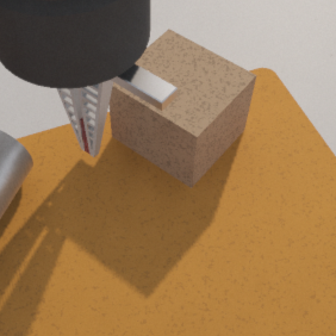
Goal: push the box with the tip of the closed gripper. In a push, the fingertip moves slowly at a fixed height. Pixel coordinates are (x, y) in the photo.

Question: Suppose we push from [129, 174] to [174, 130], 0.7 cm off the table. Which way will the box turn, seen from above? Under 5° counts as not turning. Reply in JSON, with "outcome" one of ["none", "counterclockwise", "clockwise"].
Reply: {"outcome": "none"}
